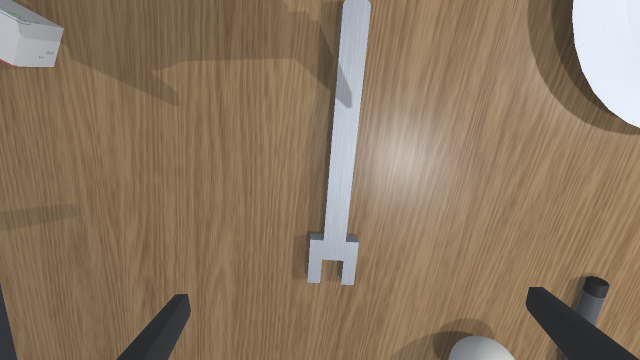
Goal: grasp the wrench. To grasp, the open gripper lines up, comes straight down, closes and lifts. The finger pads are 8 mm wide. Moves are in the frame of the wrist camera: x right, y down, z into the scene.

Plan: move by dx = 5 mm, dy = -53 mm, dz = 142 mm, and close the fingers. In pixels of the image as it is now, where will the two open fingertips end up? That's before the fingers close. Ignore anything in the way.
(273, 160) and (411, 156)

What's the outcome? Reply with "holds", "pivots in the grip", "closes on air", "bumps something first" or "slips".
holds
